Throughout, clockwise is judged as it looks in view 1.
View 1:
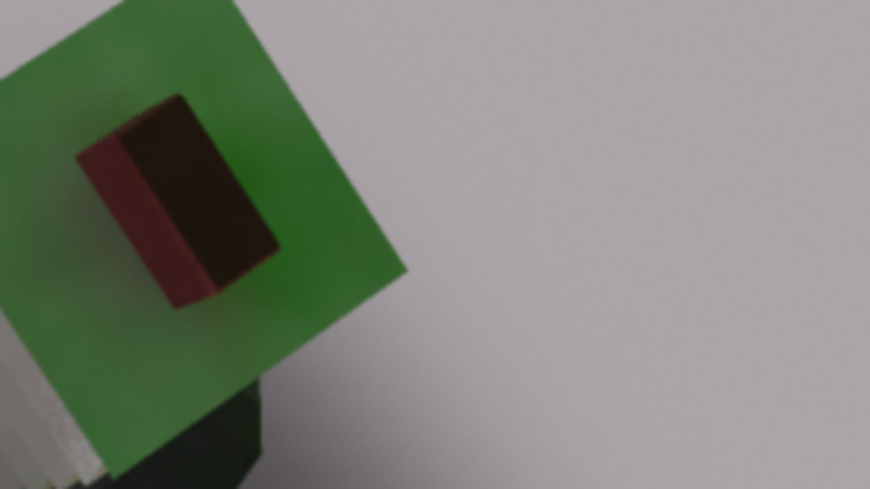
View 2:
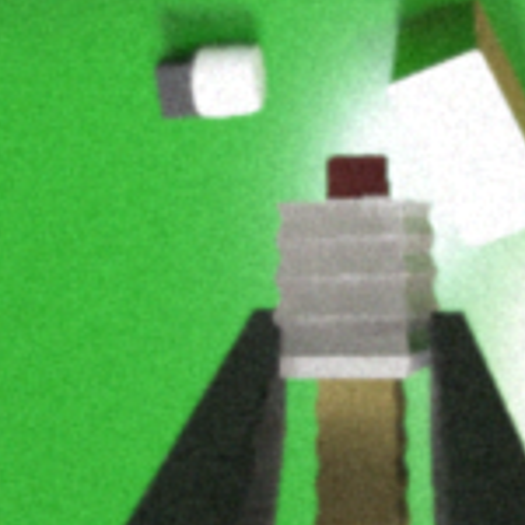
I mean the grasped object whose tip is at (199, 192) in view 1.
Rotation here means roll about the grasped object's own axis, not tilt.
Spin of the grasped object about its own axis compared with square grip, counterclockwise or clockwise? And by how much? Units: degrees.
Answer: 15.8° clockwise

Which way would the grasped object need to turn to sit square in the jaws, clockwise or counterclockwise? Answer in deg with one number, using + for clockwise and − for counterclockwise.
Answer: -15.8
